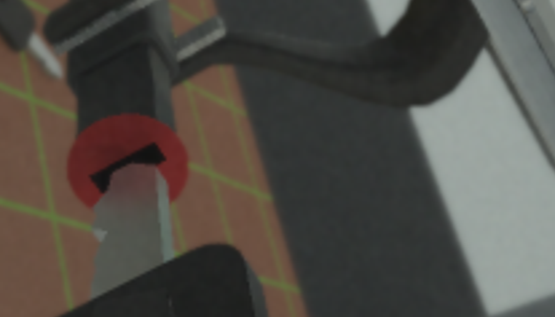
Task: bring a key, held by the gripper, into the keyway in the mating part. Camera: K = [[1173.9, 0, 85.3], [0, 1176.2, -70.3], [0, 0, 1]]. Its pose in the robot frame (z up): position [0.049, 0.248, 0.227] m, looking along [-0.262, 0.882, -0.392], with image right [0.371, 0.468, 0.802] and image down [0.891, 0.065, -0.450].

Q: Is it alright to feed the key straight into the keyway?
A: Yes. It's lined up and straight, so push it straight in.
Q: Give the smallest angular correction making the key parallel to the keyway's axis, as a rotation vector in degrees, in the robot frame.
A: [0, 0, 0]
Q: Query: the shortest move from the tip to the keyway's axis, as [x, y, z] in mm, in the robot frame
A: [-0.1, 0.0, 0.1]
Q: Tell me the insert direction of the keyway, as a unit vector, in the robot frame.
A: [-0.57, 0.80, -0.20]
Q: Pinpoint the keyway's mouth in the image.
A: (127, 167)
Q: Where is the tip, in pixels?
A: (127, 176)
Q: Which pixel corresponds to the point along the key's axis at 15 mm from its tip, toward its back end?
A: (131, 256)
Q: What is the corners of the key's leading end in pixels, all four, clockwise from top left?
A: (112, 172), (131, 163), (142, 179), (123, 188)
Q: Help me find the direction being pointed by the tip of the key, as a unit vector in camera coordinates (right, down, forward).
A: [0.01, -0.37, 0.93]
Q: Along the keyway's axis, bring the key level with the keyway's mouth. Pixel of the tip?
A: (127, 169)
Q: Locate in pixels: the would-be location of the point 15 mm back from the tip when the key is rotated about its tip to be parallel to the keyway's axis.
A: (132, 255)
